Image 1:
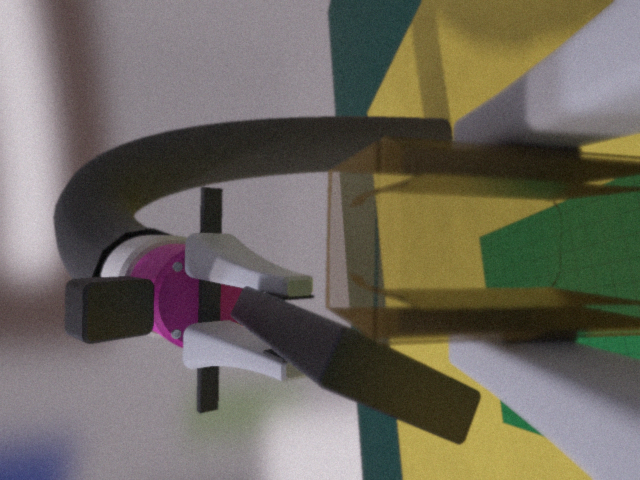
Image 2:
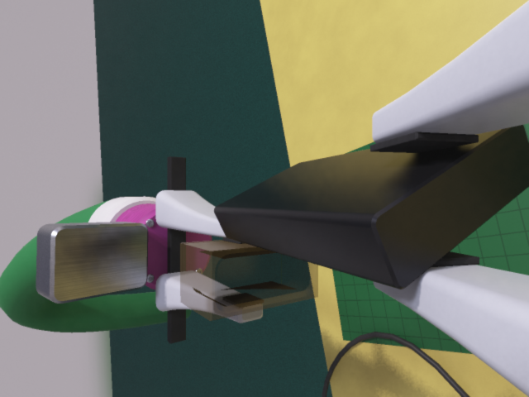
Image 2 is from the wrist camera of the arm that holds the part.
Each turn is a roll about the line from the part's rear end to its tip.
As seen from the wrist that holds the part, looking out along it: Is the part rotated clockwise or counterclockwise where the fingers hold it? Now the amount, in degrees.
counterclockwise, 26 deg
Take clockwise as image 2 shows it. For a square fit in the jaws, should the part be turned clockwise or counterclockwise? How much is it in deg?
clockwise, 26 deg
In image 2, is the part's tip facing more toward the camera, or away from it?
away
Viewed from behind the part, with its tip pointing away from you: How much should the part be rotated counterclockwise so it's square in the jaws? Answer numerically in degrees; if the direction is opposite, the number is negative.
-26
